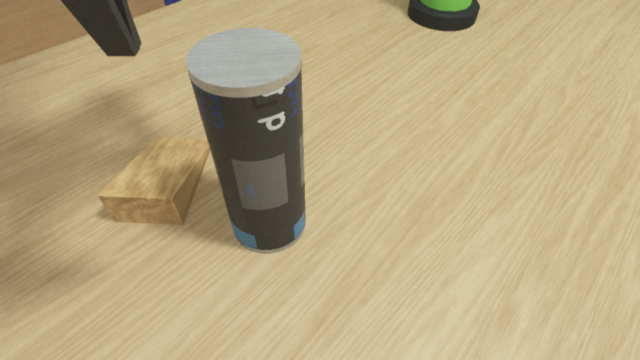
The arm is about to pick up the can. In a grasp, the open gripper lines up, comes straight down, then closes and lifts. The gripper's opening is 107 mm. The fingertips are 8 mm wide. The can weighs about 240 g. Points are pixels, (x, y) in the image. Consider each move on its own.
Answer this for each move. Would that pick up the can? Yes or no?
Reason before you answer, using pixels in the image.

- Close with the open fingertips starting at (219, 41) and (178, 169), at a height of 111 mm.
Way in: clear.
The fingers overlap it by 23 mm from their tips.
They meet a corner or a slope.
That's too steep for friction to hold.
Answer: No

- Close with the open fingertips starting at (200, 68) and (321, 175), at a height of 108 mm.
Way in: clear.
The fingers overlap it by 26 mm from their tips.
Width at the pads: 54 mm
Once gripped, the pads press on it about 5° from head-on.
Weight: about 240 g
Center of mass: (259, 157), 6 mm horizontally from the middle of where it's gripped
The pads can hold that.
Answer: Yes

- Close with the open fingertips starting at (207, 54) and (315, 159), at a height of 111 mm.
Way in: clear.
The fingers overlap it by 23 mm from their tips.
Width at the pads: 53 mm
Once gripped, the pads press on it head-on.
Weight: about 240 g
Center of mass: (259, 157), 1 mm horizontally from the middle of where it's gripped
The pads can hold that.
Answer: Yes
